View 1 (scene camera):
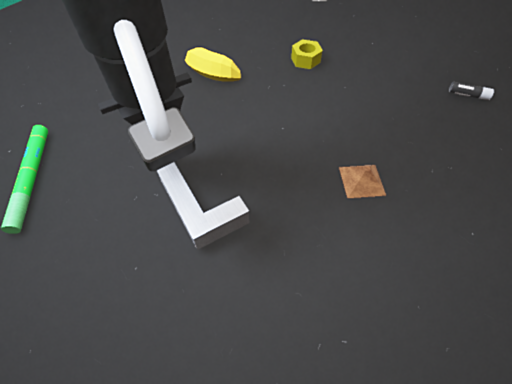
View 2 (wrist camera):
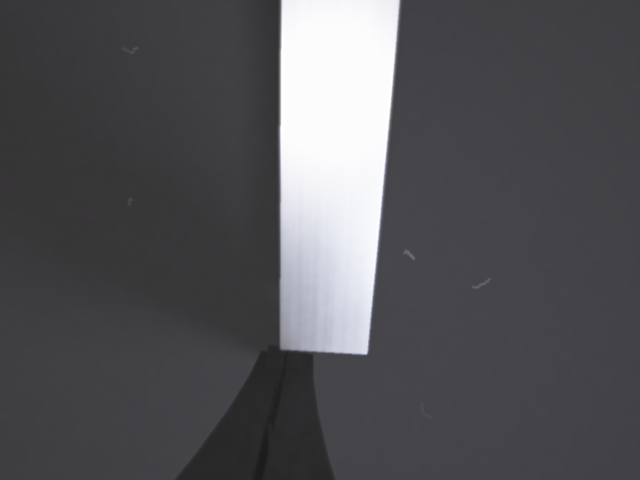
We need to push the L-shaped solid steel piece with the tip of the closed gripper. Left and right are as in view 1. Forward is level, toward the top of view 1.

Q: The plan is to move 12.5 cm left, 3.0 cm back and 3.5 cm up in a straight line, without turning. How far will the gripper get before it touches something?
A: All the way
